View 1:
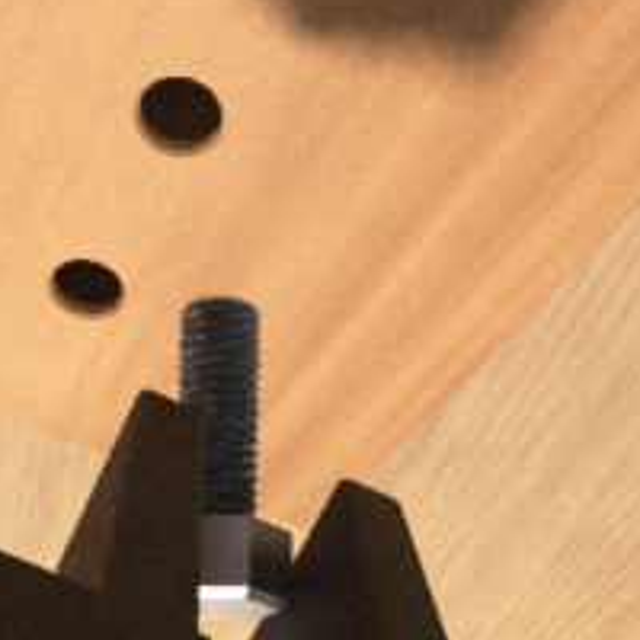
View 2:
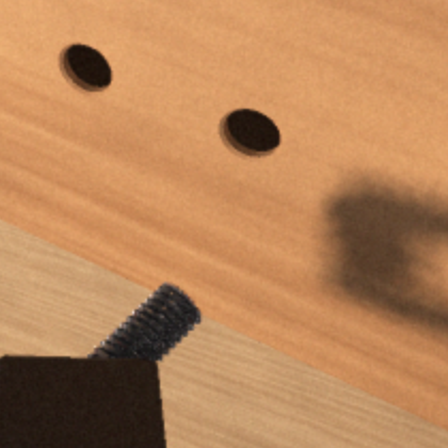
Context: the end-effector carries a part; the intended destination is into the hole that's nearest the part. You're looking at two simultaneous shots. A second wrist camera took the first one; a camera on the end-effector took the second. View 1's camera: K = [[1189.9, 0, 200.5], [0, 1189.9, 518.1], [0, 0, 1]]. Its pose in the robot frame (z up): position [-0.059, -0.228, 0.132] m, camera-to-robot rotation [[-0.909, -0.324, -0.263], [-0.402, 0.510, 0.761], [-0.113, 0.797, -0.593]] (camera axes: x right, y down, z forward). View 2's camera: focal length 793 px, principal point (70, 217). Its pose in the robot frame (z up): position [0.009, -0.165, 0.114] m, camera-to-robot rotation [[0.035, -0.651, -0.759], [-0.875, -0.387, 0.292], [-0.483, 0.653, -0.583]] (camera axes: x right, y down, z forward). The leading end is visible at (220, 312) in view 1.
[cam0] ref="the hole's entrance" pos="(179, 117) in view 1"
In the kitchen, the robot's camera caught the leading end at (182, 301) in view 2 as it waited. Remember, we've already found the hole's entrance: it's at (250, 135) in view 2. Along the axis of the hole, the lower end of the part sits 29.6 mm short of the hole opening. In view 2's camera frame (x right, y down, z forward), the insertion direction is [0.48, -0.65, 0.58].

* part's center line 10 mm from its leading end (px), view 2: (134, 348)
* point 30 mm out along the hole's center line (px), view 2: (173, 265)
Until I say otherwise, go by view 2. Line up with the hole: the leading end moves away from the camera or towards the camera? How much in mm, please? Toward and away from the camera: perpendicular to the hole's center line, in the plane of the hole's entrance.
6.8 mm towards
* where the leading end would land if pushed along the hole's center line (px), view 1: (247, 128)
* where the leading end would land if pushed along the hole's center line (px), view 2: (254, 173)
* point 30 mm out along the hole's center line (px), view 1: (141, 302)
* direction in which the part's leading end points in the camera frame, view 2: [0.72, -0.63, 0.29]
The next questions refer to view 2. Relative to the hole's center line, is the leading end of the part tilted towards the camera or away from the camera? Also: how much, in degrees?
16.1° towards
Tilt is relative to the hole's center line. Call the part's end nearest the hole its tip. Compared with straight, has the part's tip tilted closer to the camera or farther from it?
Closer to the camera.
